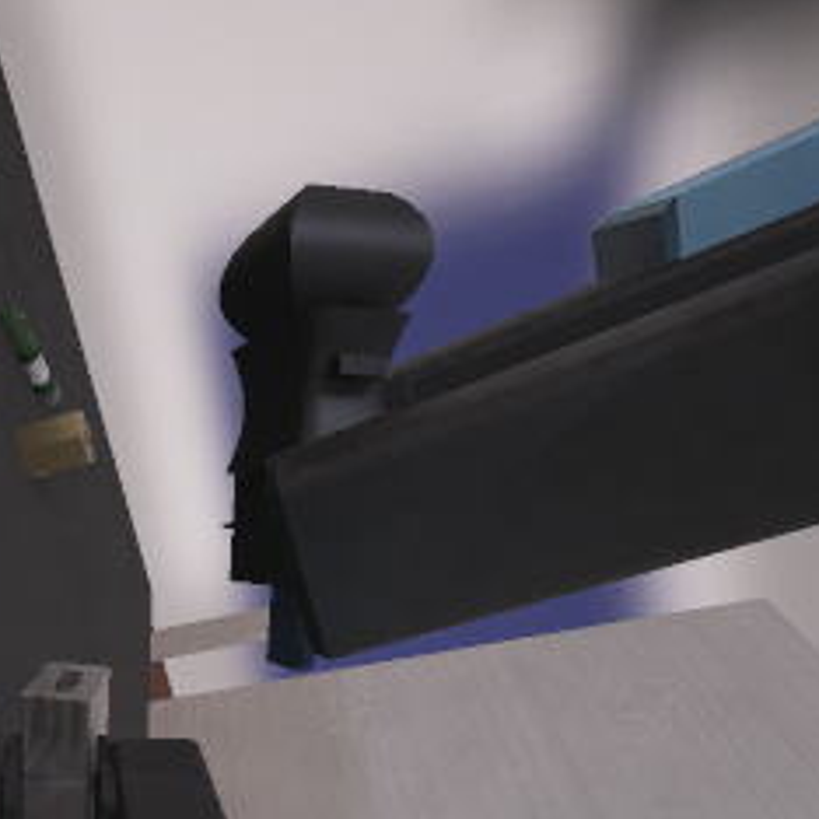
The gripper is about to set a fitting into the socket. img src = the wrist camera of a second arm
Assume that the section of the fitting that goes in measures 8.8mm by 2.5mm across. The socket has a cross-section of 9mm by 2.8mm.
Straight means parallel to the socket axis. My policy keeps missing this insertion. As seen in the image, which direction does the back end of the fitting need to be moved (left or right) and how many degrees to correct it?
Right, 3 degrees
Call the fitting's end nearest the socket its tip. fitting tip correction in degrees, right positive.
-3
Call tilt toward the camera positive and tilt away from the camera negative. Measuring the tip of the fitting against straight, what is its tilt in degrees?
+8°
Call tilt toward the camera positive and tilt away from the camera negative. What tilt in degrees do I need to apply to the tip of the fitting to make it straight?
-8°
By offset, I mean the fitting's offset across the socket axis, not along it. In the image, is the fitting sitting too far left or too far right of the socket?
Right
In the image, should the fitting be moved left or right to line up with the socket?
Left
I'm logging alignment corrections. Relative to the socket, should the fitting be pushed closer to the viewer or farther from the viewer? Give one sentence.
It should be pushed farther from the viewer.
